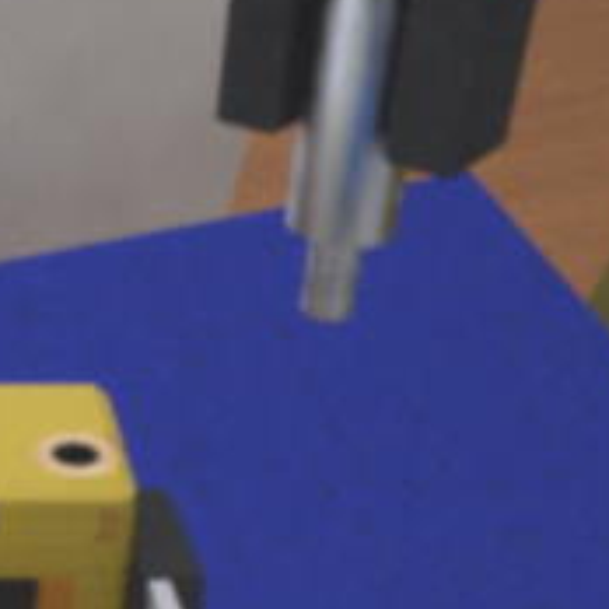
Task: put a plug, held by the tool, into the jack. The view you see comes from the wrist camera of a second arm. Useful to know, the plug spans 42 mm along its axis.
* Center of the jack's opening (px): [75, 454]
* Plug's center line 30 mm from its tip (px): [367, 55]
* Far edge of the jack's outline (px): [79, 442]
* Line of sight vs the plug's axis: 64.5°
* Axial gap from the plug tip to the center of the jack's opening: 18 mm
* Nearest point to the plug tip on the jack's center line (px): [83, 313]
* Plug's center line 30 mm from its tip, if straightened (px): [360, 52]
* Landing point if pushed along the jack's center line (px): [305, 457]

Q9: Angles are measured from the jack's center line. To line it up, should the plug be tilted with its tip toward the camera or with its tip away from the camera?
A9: Tilt it 2.4° with its tip toward the camera.

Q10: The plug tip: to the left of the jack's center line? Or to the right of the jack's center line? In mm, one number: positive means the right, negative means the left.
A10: +27

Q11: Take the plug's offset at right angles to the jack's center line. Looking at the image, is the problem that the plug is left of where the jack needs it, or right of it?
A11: It's right of it.
